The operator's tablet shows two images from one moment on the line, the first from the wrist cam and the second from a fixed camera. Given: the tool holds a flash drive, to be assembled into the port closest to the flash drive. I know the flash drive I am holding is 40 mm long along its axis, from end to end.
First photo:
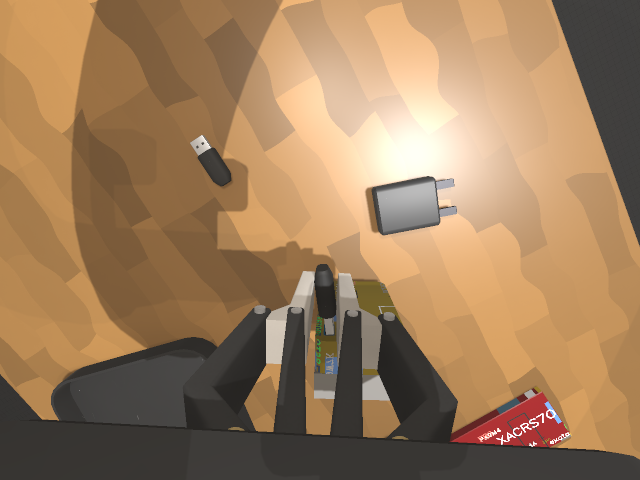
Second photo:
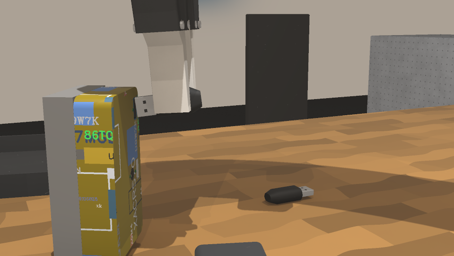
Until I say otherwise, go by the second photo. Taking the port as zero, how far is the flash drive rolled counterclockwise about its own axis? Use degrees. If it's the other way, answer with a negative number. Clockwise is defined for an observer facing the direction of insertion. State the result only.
0

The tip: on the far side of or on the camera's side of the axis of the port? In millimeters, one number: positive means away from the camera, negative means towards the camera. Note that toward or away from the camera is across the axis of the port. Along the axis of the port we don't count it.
-0.7

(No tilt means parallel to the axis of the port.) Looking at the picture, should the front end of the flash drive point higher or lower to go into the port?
higher

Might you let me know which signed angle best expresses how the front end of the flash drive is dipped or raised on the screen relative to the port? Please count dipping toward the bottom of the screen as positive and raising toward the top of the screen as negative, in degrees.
+8°

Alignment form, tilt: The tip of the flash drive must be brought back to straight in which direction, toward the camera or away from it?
The tip must be brought back 6° away from the camera.

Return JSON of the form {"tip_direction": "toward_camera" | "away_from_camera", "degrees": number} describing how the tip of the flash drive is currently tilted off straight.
{"tip_direction": "toward_camera", "degrees": 6}
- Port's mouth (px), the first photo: [329, 329]
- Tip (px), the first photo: [330, 328]
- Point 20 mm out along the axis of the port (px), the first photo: [329, 298]
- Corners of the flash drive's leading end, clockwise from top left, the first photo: [326, 322], [333, 322], [333, 334], [326, 335]
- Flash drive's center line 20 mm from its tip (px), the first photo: [326, 299]
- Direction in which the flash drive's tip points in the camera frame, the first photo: [0.11, 0.93, 0.34]
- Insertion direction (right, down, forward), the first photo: [-0.02, 0.97, 0.23]
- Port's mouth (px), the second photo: [134, 108]
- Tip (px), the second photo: [136, 107]
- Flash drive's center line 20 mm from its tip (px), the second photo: [168, 102]
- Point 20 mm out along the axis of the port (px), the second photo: [166, 108]
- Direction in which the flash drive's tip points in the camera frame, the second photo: [-0.99, 0.13, -0.01]
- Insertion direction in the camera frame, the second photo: [-1.00, -0.01, 0.10]
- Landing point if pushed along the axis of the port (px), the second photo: [134, 107]
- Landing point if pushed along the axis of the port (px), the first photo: [330, 330]
